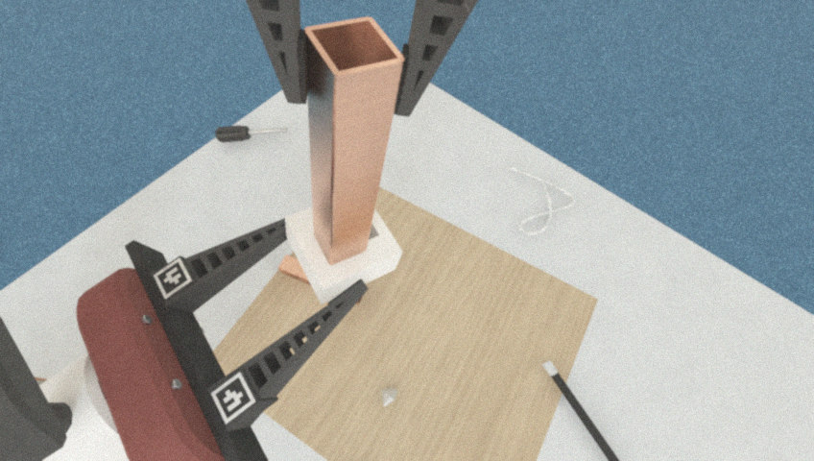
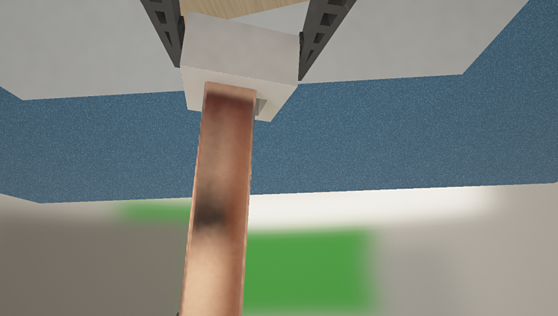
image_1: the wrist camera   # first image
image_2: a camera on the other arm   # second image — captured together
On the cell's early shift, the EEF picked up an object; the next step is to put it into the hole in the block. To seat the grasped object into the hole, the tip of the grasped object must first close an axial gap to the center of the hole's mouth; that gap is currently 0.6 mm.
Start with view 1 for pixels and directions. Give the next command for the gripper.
Tilt the object's back end 2° right, pivoting on its tip. Shift the object 4.0 mm right and 10.0 mm away from the camera. Then slide it straight in.
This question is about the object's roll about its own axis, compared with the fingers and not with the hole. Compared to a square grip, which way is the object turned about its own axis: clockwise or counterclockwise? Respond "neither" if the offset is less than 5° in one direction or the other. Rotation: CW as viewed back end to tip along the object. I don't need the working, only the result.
counterclockwise
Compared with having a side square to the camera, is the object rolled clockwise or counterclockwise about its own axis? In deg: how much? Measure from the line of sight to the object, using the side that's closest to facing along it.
counterclockwise, 29°
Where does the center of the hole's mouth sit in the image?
(351, 226)
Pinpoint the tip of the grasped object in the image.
(340, 241)
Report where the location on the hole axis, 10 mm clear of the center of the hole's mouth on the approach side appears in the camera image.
(353, 215)
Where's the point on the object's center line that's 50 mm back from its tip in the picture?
(344, 177)
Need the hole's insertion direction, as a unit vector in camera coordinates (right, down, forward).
[-0.19, 0.51, 0.84]
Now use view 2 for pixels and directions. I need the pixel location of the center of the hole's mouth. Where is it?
(239, 105)
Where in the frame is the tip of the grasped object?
(228, 96)
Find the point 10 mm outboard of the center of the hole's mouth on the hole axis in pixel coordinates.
(237, 126)
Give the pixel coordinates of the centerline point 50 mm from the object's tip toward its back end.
(217, 219)
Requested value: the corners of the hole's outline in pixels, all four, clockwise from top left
(217, 91), (267, 99), (258, 116), (215, 109)
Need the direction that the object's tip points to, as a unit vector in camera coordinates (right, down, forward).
[0.05, -0.97, 0.23]
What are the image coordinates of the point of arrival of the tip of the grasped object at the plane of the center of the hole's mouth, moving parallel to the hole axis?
(228, 94)
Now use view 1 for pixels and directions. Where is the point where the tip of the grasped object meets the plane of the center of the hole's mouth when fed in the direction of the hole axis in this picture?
(340, 242)
